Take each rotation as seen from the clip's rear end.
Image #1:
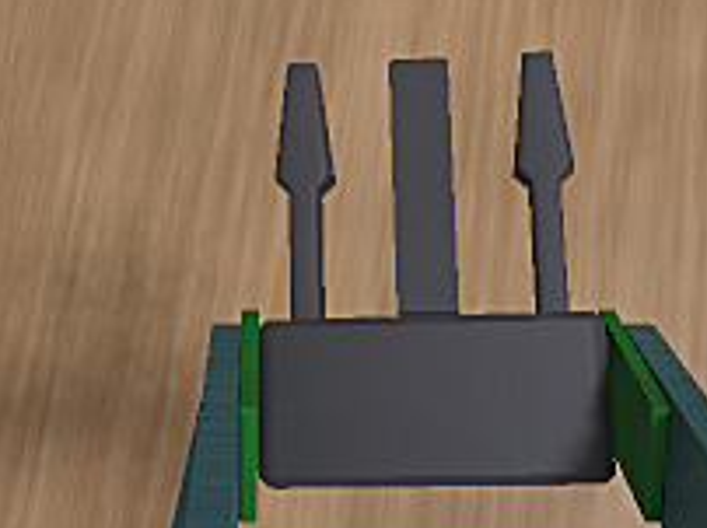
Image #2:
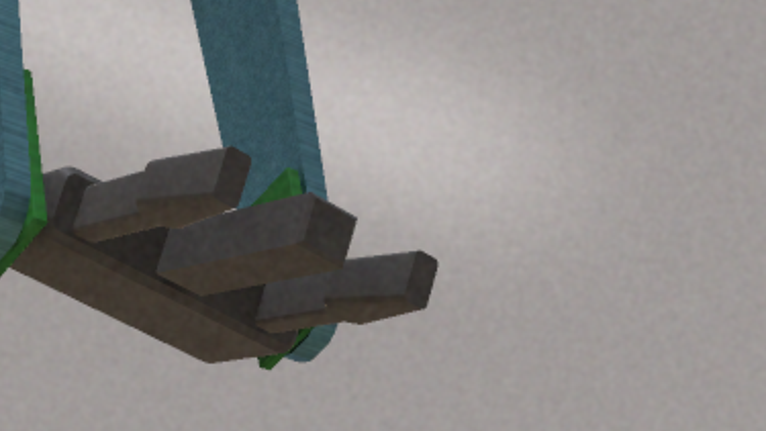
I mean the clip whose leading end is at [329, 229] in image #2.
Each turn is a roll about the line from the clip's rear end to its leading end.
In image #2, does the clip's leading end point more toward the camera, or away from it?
Toward

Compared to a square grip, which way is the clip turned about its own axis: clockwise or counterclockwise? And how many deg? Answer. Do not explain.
Counterclockwise, 8°

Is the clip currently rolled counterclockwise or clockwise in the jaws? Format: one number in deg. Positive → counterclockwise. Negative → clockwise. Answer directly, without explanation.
8
